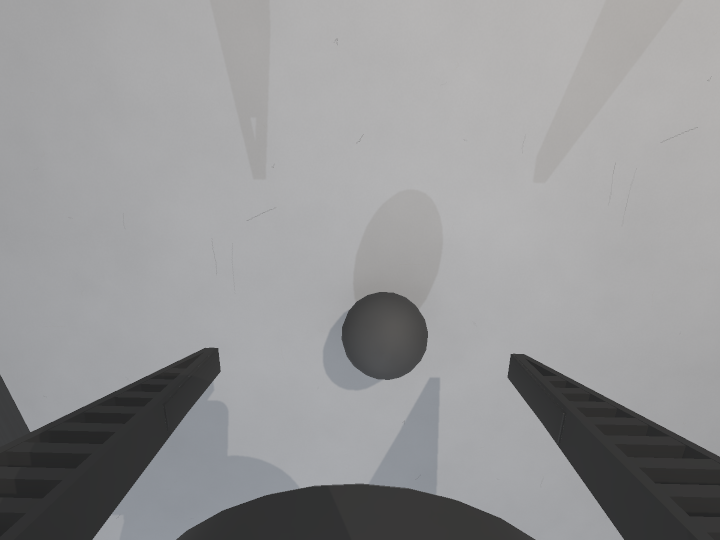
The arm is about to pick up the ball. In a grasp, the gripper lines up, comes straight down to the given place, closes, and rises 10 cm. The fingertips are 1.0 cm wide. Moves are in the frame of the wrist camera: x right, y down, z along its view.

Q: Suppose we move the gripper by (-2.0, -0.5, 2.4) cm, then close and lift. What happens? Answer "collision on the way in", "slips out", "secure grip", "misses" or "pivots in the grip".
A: secure grip

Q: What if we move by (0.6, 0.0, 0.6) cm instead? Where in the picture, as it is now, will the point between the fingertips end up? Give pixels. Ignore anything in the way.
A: (378, 358)

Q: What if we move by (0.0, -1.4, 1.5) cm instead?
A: (362, 318)

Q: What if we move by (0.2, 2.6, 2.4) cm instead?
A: (367, 405)

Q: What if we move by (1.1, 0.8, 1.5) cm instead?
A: (388, 371)
